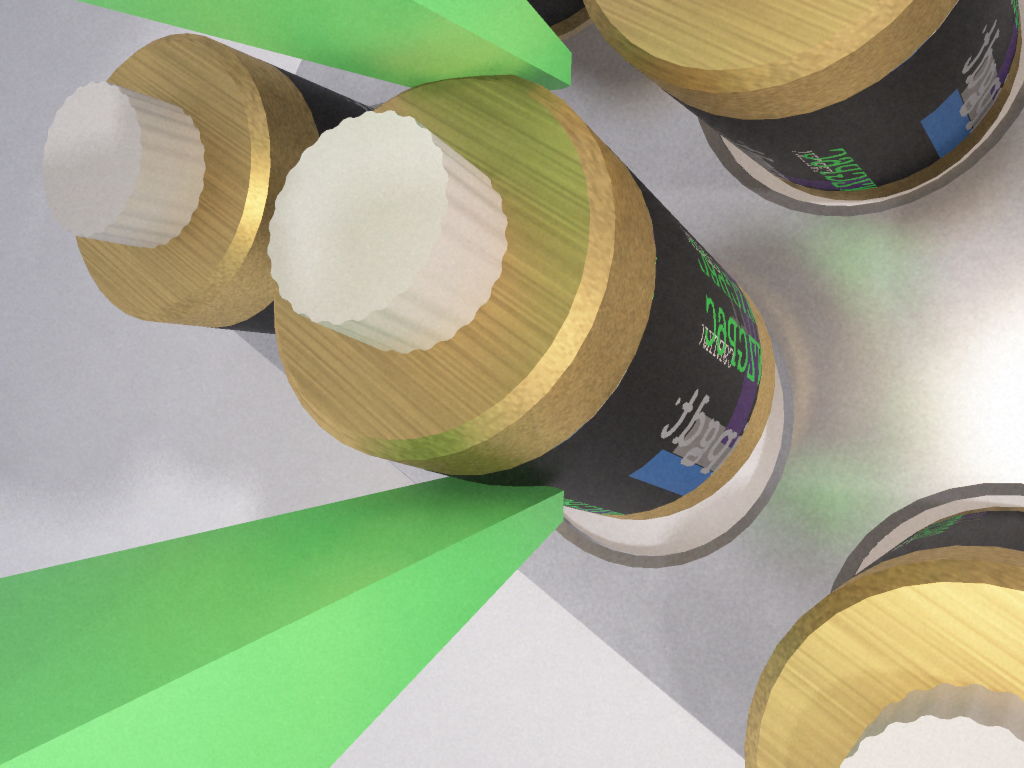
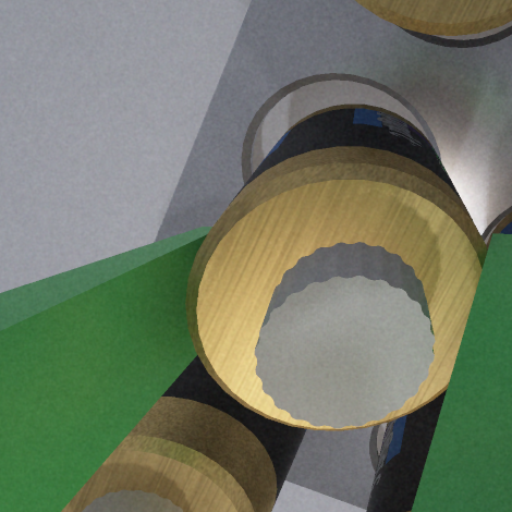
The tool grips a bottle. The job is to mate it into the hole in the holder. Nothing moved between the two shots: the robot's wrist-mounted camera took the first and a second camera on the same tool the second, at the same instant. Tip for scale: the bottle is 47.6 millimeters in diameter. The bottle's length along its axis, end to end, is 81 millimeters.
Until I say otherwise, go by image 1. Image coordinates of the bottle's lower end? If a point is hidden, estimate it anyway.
(642,385)
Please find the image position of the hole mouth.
(638,412)
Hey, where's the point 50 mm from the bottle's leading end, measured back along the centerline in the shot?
(501,302)
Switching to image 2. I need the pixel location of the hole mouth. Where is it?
(343,173)
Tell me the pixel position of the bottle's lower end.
(357,188)
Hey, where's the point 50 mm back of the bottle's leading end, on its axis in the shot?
(353,262)
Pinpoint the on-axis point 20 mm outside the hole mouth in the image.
(324,194)
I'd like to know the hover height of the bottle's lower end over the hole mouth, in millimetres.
5.6 mm
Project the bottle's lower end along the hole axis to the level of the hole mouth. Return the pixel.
(362,183)
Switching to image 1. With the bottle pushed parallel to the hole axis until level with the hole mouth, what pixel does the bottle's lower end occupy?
(654,386)
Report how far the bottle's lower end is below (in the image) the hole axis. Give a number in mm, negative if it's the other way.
-4.9
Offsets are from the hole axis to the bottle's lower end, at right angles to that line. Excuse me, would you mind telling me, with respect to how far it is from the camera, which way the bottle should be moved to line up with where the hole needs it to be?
Farther from the camera
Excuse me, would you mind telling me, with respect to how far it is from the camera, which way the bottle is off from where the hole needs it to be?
Too near the camera
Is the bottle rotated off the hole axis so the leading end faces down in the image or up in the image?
Down
